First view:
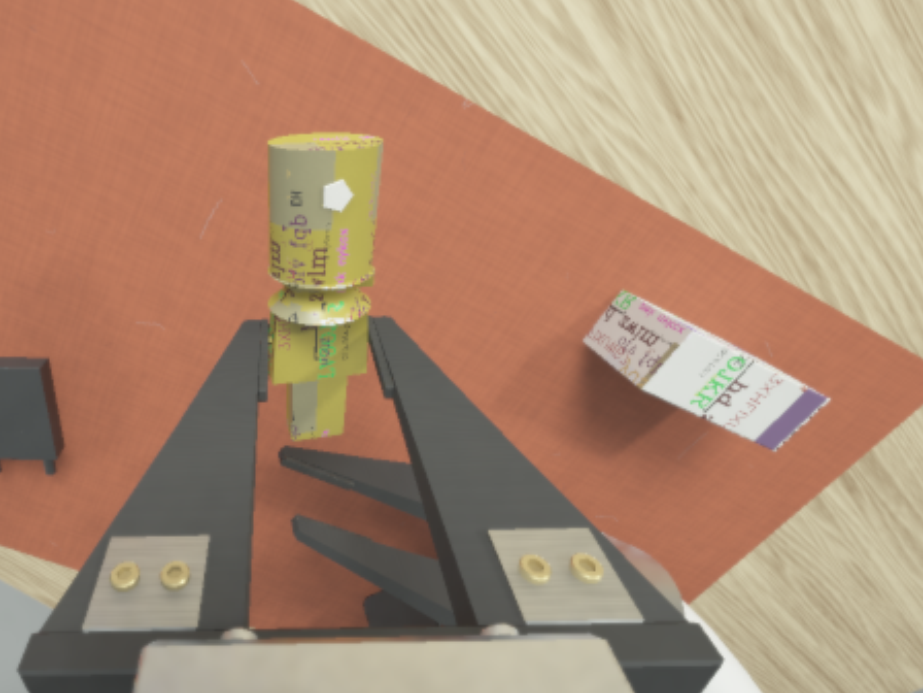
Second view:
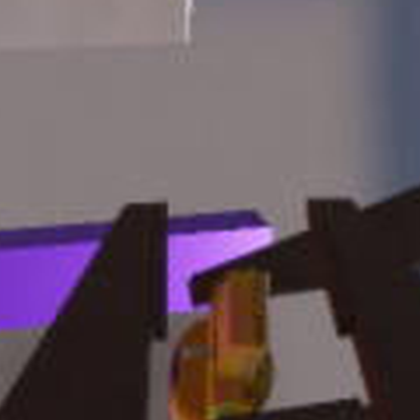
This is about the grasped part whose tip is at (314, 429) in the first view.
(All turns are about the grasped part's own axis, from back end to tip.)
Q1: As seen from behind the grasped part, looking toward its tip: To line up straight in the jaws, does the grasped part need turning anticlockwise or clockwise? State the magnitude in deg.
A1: clockwise, 12°
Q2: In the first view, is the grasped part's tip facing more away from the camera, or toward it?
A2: away
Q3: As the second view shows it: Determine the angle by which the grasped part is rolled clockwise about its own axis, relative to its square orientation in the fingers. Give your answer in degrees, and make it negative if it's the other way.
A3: 12
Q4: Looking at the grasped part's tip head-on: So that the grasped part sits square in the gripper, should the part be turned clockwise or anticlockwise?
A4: anticlockwise
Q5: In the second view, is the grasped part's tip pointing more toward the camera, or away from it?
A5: toward
